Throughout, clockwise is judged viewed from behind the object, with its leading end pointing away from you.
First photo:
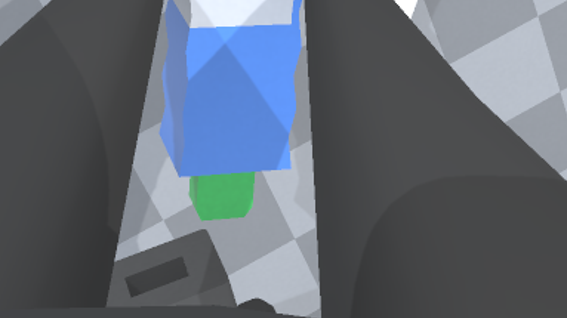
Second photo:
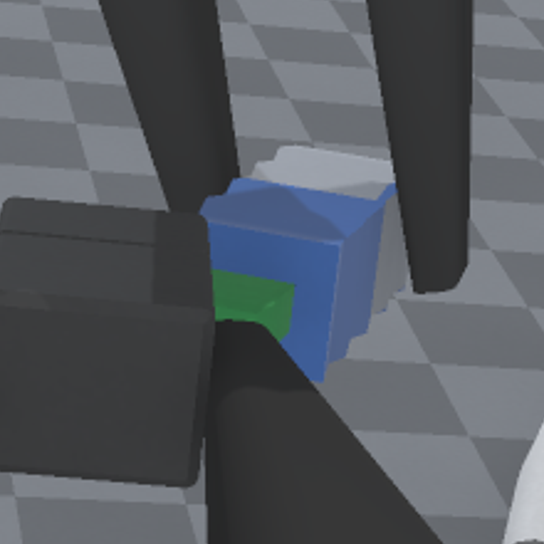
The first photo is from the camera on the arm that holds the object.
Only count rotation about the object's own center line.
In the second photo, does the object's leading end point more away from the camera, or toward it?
toward

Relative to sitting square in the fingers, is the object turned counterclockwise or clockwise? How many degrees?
counterclockwise, 16 degrees
